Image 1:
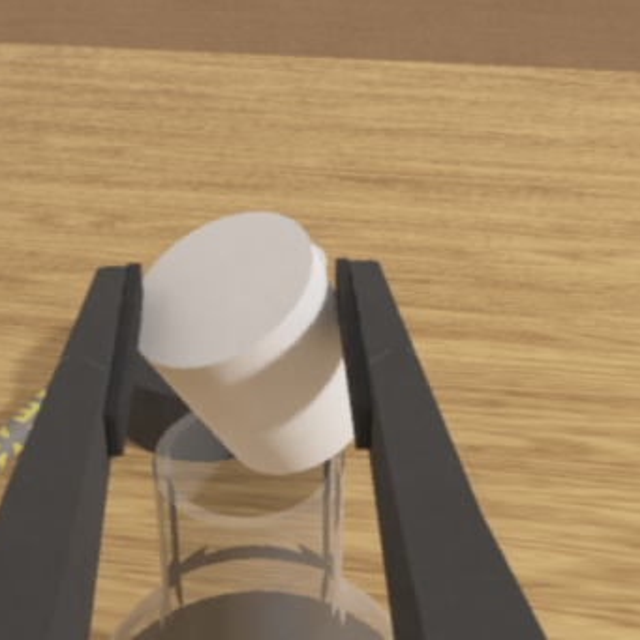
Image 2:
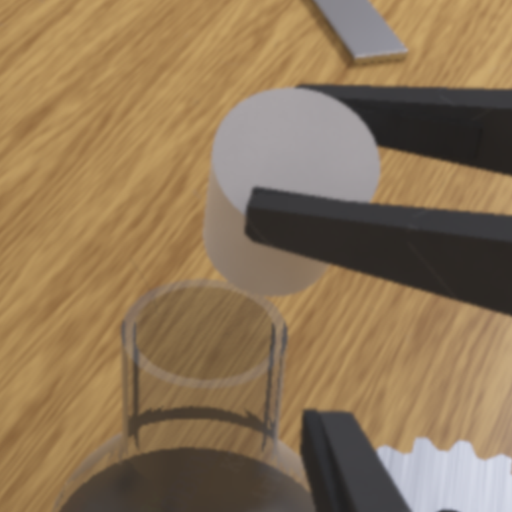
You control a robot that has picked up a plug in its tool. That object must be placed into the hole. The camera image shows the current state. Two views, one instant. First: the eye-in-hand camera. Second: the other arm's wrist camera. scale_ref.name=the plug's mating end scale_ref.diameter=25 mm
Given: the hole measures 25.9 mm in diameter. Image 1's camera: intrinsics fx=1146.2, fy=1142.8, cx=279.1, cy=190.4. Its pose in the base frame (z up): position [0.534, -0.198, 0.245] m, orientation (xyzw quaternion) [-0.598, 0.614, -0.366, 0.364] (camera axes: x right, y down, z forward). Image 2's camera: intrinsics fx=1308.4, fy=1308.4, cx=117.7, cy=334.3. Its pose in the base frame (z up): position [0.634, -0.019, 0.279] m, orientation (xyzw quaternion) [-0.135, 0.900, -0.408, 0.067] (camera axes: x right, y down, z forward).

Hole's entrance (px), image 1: [248, 458]
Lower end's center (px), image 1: [298, 404]
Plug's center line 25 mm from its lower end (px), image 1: [223, 292]
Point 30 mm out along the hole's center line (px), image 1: [243, 299]
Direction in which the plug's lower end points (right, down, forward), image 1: [0.40, 0.70, 0.60]
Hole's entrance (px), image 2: [204, 331]
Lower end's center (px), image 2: [268, 236]
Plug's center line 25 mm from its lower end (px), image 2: [294, 163]
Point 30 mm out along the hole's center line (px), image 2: [210, 195]
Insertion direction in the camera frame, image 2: [0.01, 0.75, 0.66]
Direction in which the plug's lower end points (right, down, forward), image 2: [-0.06, 0.39, 0.92]
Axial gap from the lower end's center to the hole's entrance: 17.9 mm
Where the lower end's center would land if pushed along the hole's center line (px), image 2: [262, 314]
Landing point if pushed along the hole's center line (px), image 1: [298, 498]
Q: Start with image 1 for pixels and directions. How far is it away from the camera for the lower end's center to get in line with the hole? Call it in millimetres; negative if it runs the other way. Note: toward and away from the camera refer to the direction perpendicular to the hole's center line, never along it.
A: +9.1
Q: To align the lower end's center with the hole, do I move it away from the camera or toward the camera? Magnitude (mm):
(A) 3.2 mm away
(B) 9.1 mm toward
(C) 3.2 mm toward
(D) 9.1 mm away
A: D
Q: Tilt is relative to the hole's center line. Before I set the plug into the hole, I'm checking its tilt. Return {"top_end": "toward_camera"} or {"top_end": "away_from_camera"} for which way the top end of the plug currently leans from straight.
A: {"top_end": "toward_camera"}
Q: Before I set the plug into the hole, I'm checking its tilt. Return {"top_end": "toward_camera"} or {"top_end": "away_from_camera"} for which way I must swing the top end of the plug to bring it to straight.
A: {"top_end": "away_from_camera"}
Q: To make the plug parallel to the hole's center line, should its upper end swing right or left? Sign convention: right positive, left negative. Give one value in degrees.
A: +23
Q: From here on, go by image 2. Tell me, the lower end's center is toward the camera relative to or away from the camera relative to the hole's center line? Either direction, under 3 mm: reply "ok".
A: Away
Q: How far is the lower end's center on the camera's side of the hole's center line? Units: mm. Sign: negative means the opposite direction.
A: -5.7
